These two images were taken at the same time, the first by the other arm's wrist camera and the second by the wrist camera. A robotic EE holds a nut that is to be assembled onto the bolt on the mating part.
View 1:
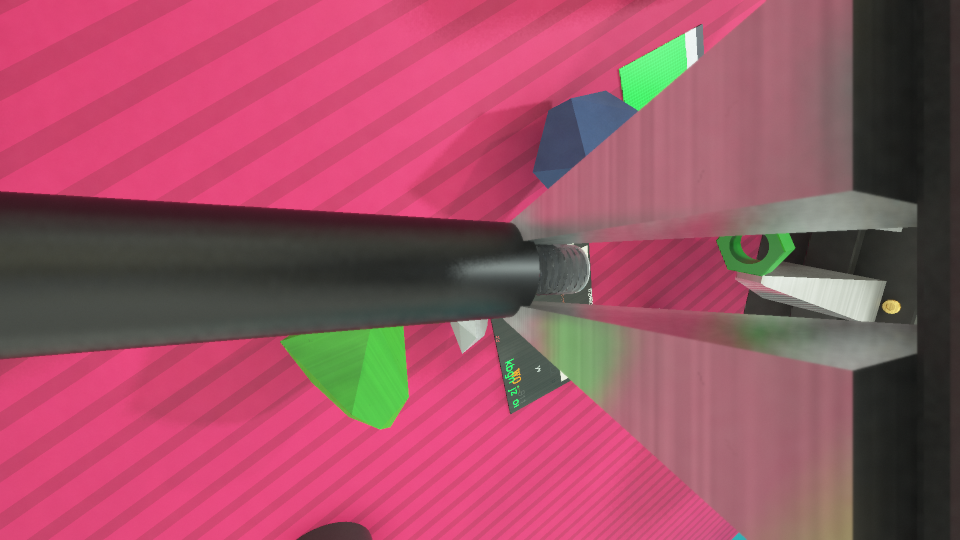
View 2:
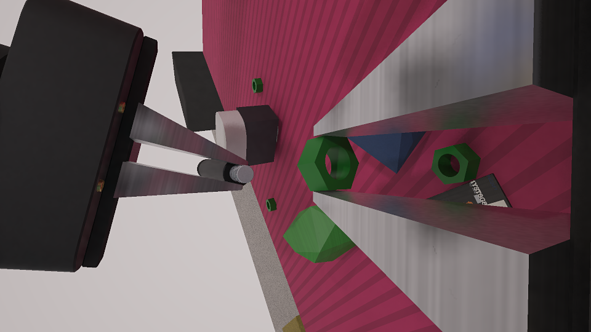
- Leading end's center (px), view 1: (748, 246)
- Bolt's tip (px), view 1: (573, 269)
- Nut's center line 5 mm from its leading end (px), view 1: (755, 244)
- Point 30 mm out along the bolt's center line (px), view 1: (664, 268)
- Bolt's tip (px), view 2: (245, 174)
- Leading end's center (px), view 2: (319, 165)
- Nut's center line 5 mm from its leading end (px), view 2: (330, 163)
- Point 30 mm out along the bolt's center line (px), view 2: (266, 177)
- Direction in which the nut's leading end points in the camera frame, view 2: [-0.59, 0.10, 0.80]
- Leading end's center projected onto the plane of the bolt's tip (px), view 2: (248, 163)
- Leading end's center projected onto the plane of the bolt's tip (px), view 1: (571, 239)

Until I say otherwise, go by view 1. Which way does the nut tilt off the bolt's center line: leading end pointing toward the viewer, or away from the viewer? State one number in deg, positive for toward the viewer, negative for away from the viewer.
+7

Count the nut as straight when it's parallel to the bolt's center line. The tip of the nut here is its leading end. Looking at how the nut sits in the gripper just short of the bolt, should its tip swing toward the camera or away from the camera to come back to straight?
Its tip should swing 7° away from the camera.

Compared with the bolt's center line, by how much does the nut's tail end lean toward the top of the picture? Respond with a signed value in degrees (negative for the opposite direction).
+8

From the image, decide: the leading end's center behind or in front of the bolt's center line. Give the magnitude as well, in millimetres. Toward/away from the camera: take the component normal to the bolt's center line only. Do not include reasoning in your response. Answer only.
0.7 mm behind

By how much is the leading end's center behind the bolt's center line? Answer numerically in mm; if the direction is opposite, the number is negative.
+0.7
